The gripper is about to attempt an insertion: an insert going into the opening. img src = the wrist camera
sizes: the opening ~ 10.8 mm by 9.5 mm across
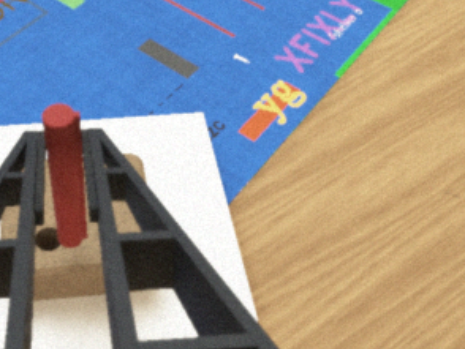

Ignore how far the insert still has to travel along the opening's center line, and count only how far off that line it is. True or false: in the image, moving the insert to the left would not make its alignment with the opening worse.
True
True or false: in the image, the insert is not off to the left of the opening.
True
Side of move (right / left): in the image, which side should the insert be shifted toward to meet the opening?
Left
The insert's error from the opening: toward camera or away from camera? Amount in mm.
Toward camera, 6.5 mm.
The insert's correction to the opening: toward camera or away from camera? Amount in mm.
Away from camera, 6.5 mm.
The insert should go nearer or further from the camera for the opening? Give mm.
Further, 6.5 mm.
